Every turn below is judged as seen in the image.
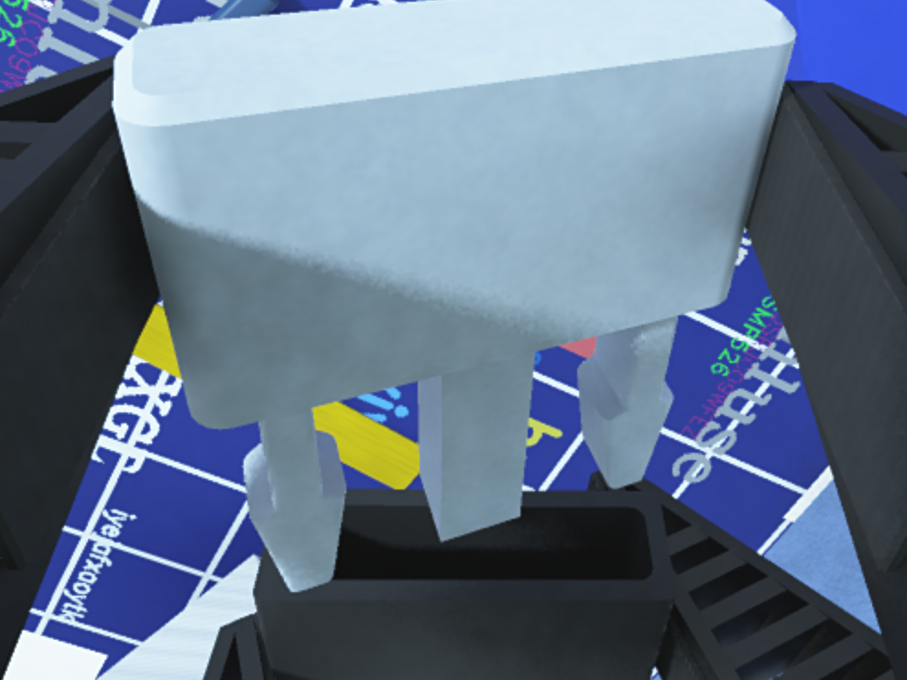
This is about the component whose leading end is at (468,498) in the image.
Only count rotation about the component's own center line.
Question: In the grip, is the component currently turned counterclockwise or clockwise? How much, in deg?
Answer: 20 degrees counterclockwise
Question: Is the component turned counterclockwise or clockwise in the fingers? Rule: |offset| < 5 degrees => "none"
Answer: counterclockwise
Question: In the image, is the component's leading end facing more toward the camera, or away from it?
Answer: away
